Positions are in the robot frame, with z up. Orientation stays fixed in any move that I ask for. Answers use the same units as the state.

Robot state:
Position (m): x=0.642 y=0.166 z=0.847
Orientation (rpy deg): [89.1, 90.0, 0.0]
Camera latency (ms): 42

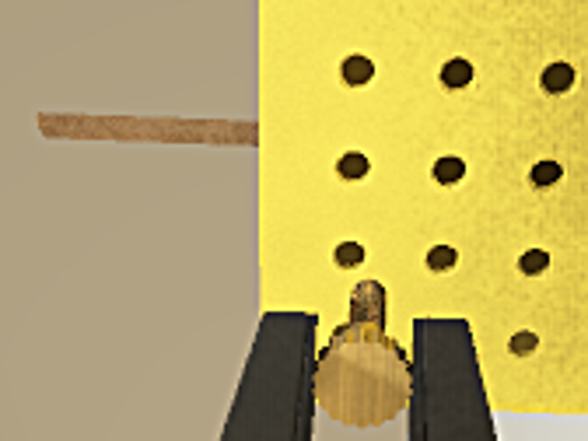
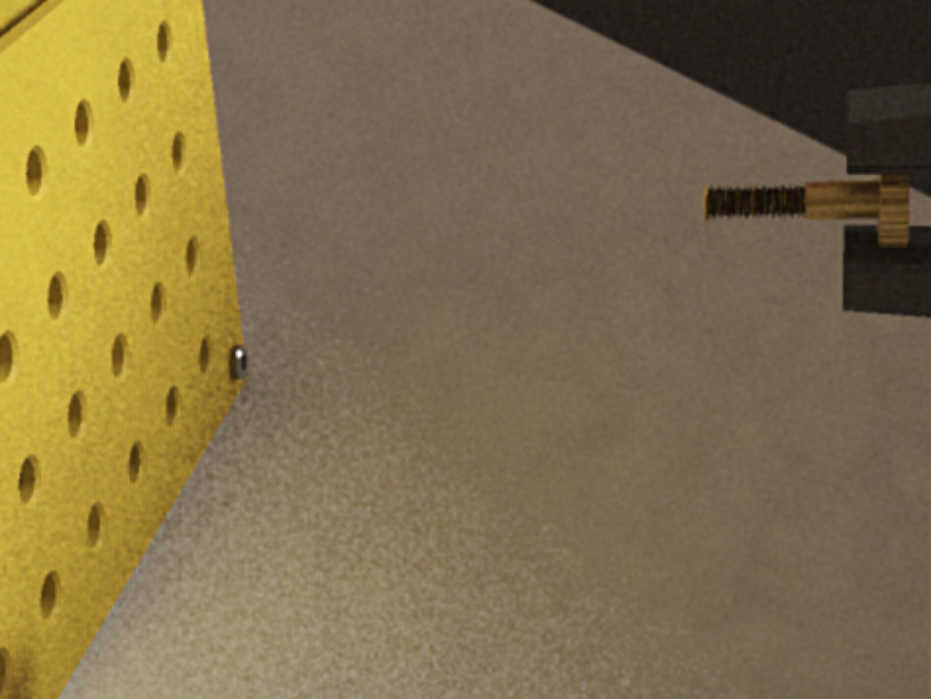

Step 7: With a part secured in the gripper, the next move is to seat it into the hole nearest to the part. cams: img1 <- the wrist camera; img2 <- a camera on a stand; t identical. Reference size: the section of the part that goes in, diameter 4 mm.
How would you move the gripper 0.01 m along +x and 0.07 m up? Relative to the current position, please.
x=0.010 y=0.000 z=0.070
